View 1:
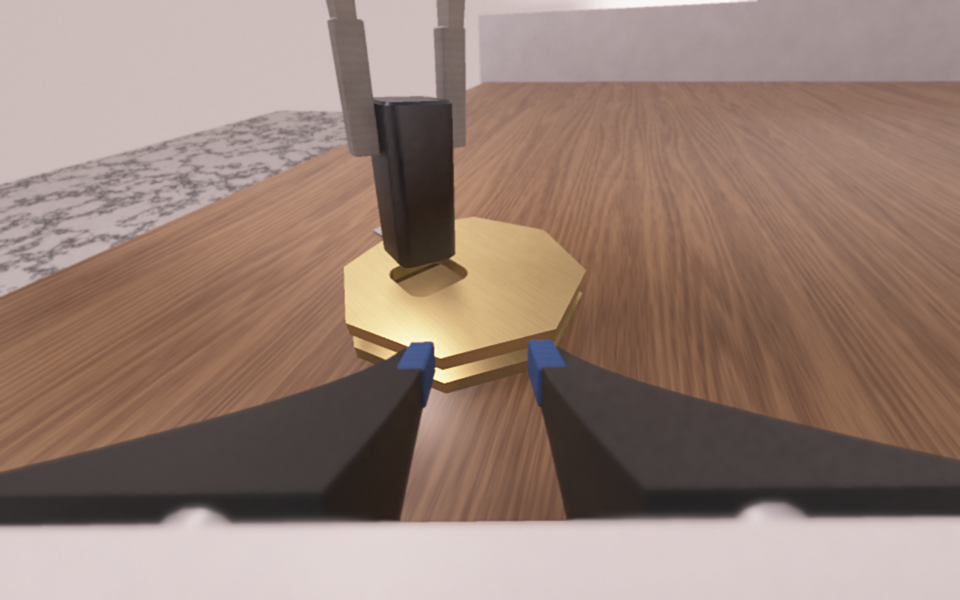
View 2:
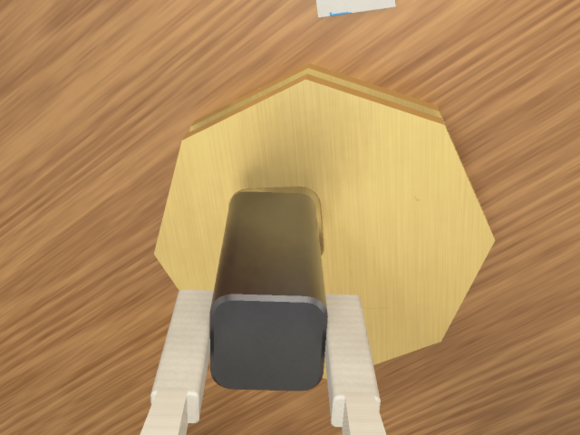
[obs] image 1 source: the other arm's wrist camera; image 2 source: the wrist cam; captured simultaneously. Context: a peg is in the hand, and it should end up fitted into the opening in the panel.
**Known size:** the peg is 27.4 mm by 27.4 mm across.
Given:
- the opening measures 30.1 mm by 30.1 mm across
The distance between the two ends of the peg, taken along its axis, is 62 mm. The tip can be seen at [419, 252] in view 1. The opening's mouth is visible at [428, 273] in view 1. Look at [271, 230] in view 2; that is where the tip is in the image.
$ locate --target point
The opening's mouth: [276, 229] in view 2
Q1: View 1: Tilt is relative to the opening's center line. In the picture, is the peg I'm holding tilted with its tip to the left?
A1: Yes
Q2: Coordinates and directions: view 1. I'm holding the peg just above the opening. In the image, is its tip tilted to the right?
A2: No
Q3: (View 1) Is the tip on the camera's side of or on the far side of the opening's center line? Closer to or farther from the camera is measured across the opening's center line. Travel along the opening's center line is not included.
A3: Far side
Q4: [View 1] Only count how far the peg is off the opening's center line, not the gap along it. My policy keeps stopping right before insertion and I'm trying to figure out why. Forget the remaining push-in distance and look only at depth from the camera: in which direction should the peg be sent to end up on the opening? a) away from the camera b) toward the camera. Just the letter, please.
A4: b
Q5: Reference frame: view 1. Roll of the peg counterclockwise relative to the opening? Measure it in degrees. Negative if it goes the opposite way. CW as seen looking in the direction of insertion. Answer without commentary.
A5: -8
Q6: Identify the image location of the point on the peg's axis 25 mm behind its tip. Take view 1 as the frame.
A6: [415, 198]
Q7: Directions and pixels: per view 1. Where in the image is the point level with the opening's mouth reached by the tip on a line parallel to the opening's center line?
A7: [422, 269]
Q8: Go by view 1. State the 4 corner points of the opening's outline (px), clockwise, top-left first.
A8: [384, 272], [436, 250], [473, 273], [418, 300]
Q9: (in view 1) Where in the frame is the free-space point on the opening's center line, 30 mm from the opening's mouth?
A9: [419, 213]
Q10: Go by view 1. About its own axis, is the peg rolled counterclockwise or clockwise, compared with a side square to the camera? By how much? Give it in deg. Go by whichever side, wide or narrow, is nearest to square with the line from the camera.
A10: 23° counterclockwise
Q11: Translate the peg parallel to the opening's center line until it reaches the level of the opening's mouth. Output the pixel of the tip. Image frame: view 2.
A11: [274, 217]
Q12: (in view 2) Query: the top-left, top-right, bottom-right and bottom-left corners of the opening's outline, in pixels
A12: [227, 191], [318, 186], [324, 265], [238, 268]
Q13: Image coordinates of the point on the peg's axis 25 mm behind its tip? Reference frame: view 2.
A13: [270, 268]
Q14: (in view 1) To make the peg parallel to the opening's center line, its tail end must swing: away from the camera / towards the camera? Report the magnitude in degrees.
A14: 4° towards
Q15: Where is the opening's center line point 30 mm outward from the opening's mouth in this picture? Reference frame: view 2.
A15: [267, 277]
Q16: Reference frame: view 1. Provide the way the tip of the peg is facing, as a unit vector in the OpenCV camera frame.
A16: [-0.02, 0.84, 0.54]
